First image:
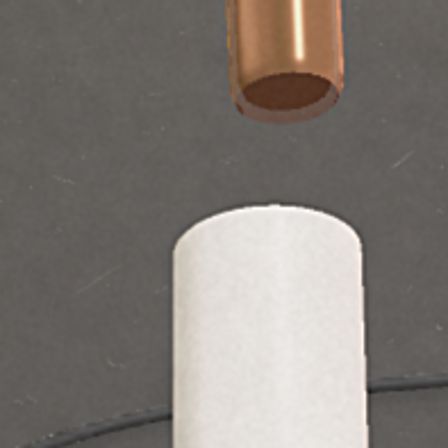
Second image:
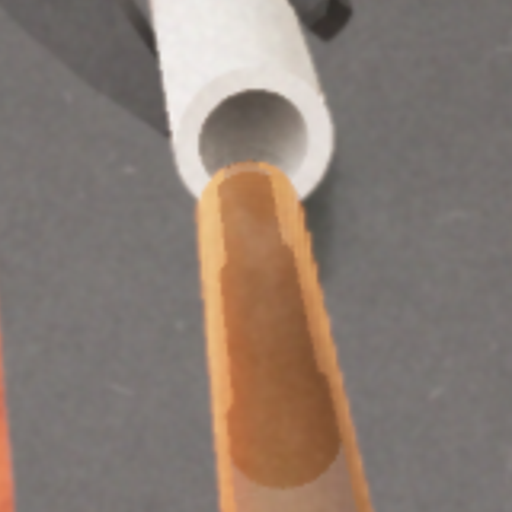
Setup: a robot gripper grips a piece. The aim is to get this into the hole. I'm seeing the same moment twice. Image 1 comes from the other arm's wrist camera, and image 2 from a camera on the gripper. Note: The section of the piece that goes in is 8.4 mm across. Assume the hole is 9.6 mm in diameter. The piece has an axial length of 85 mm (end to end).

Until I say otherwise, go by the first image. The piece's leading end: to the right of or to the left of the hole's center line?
right
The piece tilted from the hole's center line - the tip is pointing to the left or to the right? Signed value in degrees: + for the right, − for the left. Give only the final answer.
+1.2
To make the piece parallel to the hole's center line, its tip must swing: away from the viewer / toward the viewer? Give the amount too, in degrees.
toward, 6.0°
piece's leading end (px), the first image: [287, 99]
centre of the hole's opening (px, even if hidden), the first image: [266, 255]
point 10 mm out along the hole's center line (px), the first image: [264, 130]
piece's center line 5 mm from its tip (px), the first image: [284, 34]
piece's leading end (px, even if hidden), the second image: [248, 208]
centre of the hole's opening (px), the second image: [253, 143]
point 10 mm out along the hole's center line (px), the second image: [264, 187]
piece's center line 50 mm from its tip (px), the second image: [287, 456]
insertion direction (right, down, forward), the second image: [-0.03, -0.59, 0.81]
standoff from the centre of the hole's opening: 12 mm
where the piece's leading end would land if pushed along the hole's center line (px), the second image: [235, 152]
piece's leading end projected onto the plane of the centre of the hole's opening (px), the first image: [290, 253]
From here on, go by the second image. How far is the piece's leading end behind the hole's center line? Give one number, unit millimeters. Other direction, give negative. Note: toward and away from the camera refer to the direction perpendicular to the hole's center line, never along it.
0
